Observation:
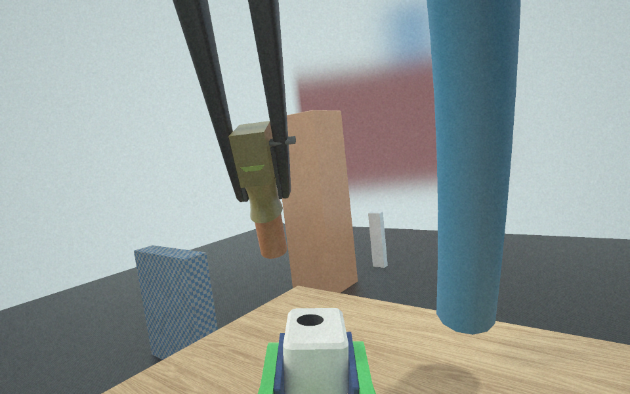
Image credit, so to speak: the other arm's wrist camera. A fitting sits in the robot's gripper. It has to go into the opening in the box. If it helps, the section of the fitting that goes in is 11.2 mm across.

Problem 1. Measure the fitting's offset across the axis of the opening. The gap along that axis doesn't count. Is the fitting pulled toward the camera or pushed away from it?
pushed
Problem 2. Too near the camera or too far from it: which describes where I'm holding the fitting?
Too far from it.
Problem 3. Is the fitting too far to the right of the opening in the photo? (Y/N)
N
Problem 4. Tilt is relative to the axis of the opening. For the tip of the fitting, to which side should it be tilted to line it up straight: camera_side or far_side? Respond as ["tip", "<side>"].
["tip", "camera_side"]
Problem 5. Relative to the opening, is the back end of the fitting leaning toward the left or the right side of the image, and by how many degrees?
Toward the left side, 7 degrees
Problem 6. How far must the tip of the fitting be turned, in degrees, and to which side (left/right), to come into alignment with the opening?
7 degrees, left
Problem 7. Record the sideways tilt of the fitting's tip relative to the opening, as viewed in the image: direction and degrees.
Right, 7°
